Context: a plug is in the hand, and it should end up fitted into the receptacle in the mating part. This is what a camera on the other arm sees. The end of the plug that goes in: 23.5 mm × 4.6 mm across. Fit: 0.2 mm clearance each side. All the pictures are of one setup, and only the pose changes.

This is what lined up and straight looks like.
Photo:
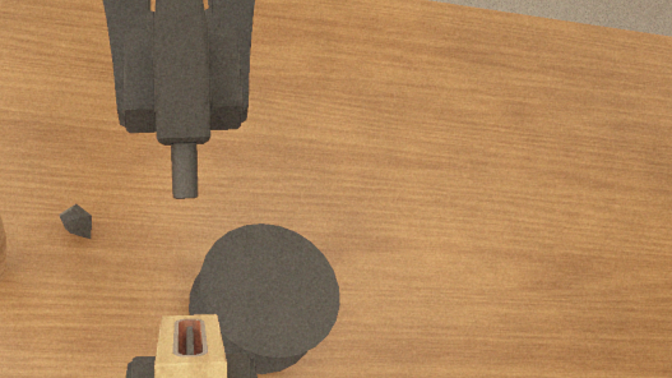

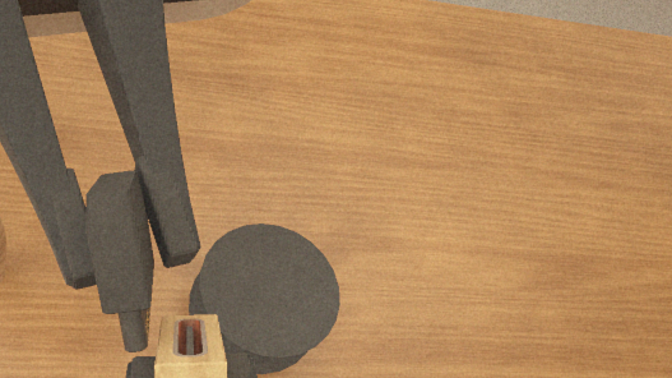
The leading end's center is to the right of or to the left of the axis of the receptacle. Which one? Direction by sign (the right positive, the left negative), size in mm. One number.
-10.8
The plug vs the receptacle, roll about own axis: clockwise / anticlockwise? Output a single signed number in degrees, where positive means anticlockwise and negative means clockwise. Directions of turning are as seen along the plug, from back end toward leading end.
+1
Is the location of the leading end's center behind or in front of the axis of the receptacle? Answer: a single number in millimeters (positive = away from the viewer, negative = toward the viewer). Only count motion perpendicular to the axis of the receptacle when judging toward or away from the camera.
+1.1
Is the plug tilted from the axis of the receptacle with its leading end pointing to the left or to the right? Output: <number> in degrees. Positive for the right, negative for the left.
+5
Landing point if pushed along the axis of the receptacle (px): (139, 336)

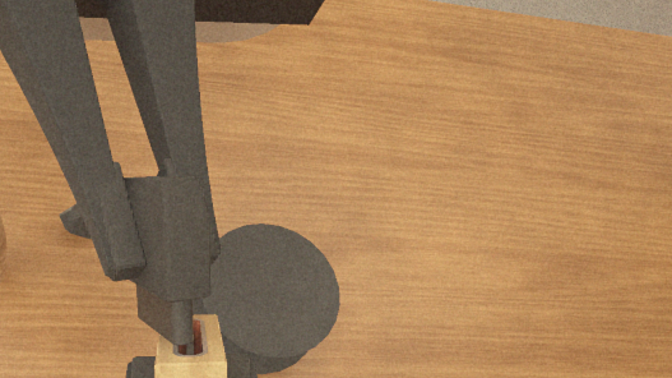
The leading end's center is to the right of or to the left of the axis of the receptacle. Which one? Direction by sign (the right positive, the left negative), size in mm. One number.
-5.5
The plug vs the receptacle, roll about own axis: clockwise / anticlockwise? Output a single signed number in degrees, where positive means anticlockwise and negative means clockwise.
+24
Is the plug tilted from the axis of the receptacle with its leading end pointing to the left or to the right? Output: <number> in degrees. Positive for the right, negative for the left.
0
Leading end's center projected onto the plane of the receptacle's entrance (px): (164, 336)

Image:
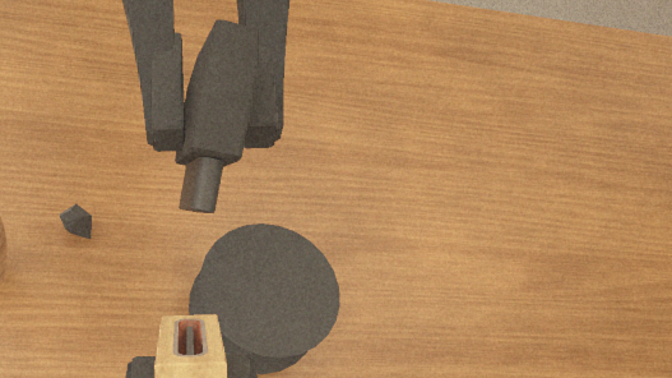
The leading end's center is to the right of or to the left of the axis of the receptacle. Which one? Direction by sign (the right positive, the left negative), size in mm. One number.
+1.8
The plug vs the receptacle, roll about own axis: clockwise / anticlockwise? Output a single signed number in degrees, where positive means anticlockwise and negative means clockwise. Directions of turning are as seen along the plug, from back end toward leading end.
+6
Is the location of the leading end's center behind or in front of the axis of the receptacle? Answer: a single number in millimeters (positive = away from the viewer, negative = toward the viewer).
+0.7
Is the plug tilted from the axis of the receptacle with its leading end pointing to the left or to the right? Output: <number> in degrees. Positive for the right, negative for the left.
-12
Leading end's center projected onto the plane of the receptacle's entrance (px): (198, 334)
